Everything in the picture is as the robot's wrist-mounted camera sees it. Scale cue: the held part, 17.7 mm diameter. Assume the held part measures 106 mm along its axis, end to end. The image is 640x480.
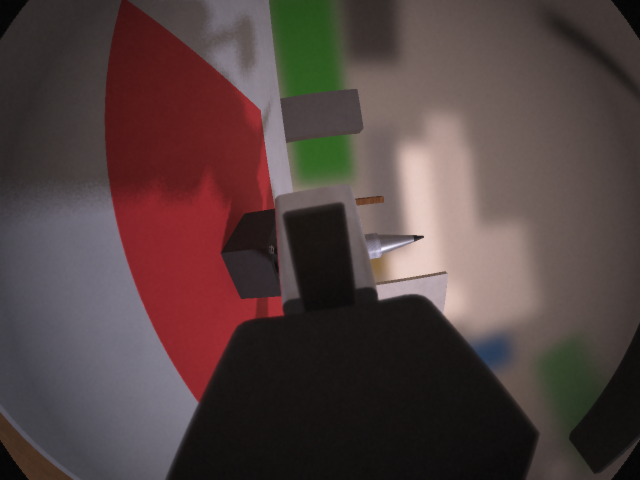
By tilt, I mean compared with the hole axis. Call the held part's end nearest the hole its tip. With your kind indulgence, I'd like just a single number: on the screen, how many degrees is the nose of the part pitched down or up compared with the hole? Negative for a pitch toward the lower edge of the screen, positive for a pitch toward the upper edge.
-3°

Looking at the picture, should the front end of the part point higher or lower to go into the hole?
higher
